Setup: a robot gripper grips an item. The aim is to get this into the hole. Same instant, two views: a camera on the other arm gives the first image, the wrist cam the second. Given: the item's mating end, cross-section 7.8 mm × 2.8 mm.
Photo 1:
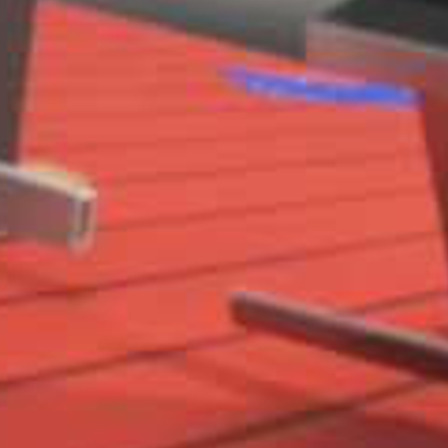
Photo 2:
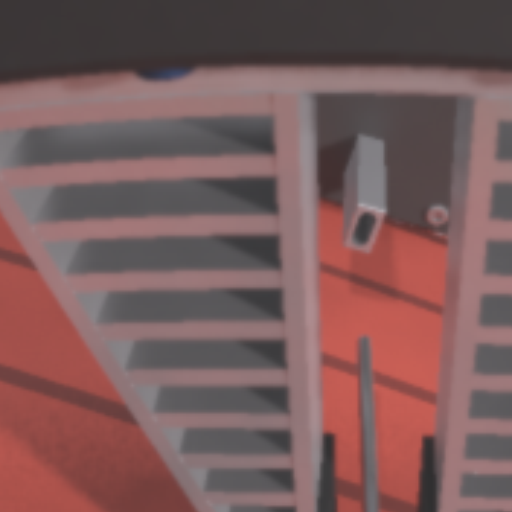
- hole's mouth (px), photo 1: (83, 222)
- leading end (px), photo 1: (234, 306)
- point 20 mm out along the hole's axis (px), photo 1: (168, 247)
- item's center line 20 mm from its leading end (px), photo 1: (329, 332)
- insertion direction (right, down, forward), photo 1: [-0.86, -0.18, 0.48]
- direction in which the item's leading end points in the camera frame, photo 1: [-0.87, -0.16, 0.46]
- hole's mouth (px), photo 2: (363, 229)
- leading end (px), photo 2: (364, 351)
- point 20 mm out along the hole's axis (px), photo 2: (363, 276)
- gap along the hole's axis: 34.0 mm
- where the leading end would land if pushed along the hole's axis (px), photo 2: (364, 263)
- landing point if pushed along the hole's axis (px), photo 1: (87, 261)
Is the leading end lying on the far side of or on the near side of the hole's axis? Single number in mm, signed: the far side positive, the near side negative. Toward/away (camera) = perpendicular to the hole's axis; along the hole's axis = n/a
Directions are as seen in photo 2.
8.7
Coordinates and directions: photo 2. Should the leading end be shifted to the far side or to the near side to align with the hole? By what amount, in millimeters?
8.7 mm to the near side
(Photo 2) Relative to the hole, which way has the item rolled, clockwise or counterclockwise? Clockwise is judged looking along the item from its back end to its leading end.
counterclockwise
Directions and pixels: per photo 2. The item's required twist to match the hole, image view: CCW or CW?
CW
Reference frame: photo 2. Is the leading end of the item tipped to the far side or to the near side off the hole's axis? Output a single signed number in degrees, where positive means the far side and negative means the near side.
0.8
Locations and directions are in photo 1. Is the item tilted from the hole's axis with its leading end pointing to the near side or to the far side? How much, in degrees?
0.8 deg to the near side
